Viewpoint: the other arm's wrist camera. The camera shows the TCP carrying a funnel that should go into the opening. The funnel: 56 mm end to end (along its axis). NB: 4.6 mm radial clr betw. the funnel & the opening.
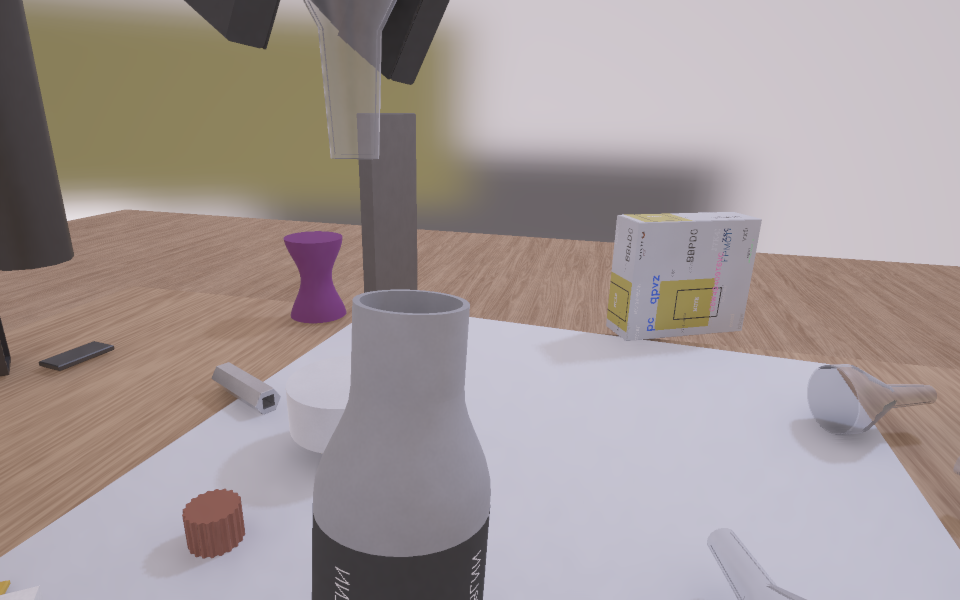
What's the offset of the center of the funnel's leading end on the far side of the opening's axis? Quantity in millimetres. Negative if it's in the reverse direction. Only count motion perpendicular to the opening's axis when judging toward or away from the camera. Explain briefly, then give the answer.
Tip at (355, 158), opening at (411, 301)
Gap along the axis ≈ 28.4 mm
Pushed straight in, it lands at (352, 292)
Its miss has a component of 7.2 px further from the camera
Scale that way ≈ 0.97 px/mm
Offset = 7.2 / 0.97 = 7.4 mm
Answer: 7.4

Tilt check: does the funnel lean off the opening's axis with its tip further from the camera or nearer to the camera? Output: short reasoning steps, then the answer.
If it were straight, the funnel would be seen about 91° from end-on
It's seen about 89° from end-on
Its tail end leans 91 - 89 = 2° nearer to the camera, so its tip points further from the camera
Answer: further

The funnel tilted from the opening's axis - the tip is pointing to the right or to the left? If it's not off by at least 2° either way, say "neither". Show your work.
Tip at (355, 158)
20 mm back along its center line: (351, 55)
If it were straight, that would be at (357, 56)
The difference has a component of 6.0 px to the left
At about 5.13 px/mm, that's 6.0 / 5.13 = 1.2 mm
Its tail end leans asin(1.2 / 20) = 3° that way, so its tip points to the right
Answer: right

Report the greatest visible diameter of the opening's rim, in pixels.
104

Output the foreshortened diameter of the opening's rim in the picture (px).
22

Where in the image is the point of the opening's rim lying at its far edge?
(409, 290)

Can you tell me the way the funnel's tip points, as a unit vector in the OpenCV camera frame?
[-0.02, 0.97, 0.26]
